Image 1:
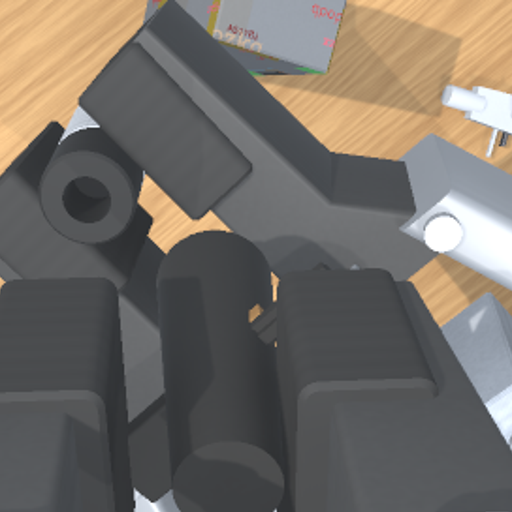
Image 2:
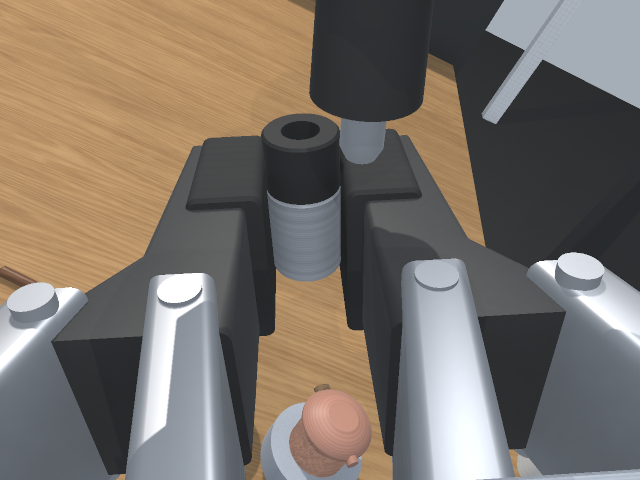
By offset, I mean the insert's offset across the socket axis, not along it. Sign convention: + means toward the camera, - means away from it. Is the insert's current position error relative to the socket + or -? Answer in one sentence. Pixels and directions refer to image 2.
The error is +.
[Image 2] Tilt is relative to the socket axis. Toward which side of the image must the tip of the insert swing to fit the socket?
Right
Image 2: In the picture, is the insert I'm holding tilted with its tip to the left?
Yes
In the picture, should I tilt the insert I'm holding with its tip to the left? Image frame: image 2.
No
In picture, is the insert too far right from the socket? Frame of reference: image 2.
Yes
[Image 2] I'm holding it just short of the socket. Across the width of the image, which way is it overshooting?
To the right.
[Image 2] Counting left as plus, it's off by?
-8.0 mm
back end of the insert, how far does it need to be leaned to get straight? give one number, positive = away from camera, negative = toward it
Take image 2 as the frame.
+2°
